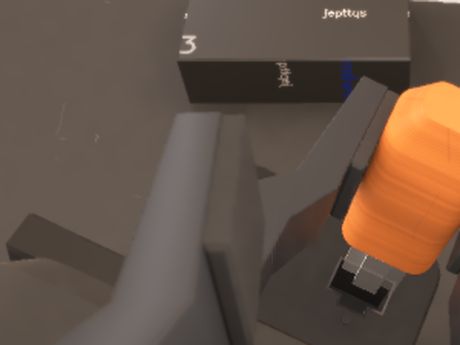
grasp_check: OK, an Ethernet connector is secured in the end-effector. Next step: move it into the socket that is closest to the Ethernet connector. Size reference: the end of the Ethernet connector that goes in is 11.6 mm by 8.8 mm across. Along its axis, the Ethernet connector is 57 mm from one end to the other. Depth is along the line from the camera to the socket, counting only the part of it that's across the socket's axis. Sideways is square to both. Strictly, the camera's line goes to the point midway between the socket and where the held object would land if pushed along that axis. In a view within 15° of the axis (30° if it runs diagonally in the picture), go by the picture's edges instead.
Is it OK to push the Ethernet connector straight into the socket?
Yes. It's lined up and straight, so guide it straight in.
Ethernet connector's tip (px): (373, 266)
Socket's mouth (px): (361, 285)
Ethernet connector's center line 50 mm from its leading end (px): (447, 137)
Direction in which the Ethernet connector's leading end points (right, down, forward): [-0.22, 0.45, 0.87]
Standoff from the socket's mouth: 11.1 mm
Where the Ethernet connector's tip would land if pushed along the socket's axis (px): (361, 287)
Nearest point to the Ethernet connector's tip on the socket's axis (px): (373, 265)
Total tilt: 0°
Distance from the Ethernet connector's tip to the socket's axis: 0.3 mm
